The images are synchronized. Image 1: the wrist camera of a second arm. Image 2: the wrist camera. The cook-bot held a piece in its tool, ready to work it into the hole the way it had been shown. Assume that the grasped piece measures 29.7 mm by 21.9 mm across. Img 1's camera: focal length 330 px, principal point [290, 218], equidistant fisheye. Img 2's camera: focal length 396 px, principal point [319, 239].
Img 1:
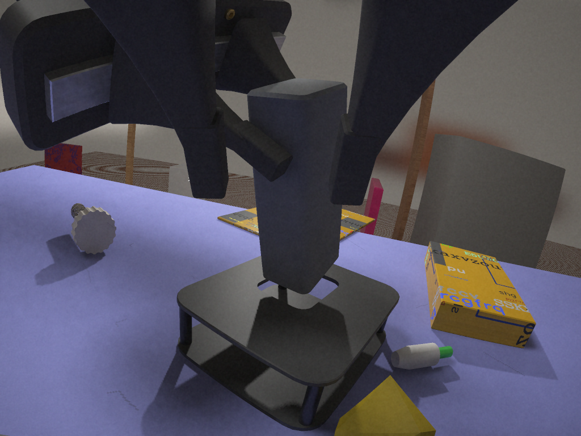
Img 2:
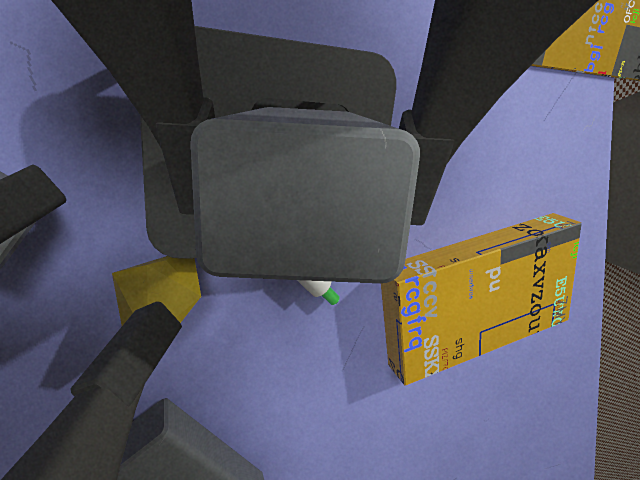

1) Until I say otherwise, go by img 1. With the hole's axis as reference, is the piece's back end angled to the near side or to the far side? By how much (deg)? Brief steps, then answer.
If it were straight, the piece would be seen about 65° from end-on
It's seen about 49° from end-on
Its back end leans 65 - 49 = 16° to the near side, so its leading end points to the far side
Final answer: Near side, 16°
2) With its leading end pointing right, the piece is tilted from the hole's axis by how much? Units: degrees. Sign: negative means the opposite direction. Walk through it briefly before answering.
Leading end at [302, 267]
50 mm back along its center line: [300, 154]
If it were straight, that would be at [323, 147]
The difference has a component of 19.6 px left
At about 2.78 px/mm, that's 19.6 / 2.78 = 7.1 mm
Its back end leans asin(7.1 / 50) = 8° that way, so its leading end points right
Final answer: 8
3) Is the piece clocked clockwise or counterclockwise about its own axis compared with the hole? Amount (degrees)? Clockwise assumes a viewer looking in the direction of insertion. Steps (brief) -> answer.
Across its leading end, its midline runs from [282, 259] to [322, 275]
Matched to the hole, that would run from [283, 259] to [322, 275]
So it's rolled about 2° counterclockwise
Final answer: Counterclockwise, 2°
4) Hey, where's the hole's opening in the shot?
[299, 284]
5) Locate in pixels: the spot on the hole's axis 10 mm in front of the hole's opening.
[303, 264]
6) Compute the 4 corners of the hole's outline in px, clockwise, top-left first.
[251, 286], [296, 263], [342, 282], [305, 312]
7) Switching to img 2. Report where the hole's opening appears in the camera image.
[301, 142]
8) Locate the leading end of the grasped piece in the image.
[306, 146]
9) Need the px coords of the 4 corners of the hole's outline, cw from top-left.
[251, 96], [352, 105], [344, 182], [248, 180]
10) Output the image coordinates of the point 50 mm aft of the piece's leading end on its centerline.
[305, 176]
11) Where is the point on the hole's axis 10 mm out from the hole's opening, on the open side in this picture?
[310, 147]
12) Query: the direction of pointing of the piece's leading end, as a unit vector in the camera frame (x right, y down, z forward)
[-0.02, -0.34, 0.94]
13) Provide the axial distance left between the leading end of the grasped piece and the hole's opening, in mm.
9.0 mm
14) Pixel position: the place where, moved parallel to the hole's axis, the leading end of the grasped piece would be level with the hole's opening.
[298, 142]
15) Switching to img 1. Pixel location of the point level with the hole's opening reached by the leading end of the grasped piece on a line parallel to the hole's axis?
[298, 285]
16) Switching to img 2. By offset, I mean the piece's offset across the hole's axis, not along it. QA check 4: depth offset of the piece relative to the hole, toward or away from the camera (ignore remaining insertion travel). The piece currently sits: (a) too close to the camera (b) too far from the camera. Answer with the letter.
a
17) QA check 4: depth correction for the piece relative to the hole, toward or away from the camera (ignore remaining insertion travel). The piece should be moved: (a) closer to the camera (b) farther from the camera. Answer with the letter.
b
